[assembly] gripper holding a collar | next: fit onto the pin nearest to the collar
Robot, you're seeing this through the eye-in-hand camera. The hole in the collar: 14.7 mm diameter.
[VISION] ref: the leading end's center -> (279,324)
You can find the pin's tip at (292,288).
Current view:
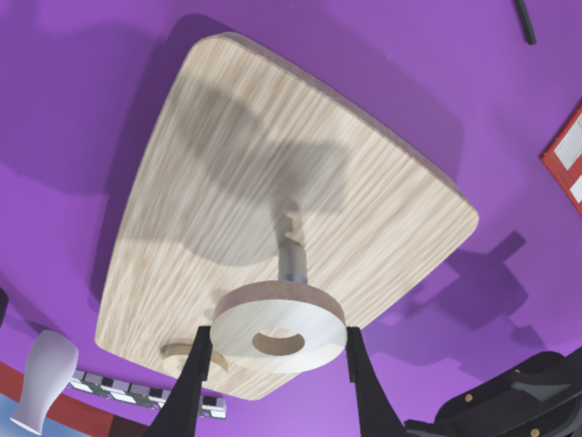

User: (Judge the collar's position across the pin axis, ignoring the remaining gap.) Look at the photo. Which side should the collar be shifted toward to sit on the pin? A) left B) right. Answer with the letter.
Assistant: B
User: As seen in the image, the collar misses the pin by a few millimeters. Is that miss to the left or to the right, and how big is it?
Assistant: To the left, 4.2 mm
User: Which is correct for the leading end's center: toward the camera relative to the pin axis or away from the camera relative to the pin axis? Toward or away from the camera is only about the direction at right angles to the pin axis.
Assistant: Toward
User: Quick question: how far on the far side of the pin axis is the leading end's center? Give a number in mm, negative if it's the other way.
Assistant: -1.5
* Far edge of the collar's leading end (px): (279,356)
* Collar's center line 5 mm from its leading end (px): (278,338)
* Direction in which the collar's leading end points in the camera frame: [0.00, -0.59, 0.80]
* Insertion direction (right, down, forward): [0.00, -0.59, 0.80]
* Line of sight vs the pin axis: 48°
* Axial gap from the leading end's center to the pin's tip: 15.7 mm
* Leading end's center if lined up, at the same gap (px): (293,327)
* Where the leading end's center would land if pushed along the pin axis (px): (280,285)
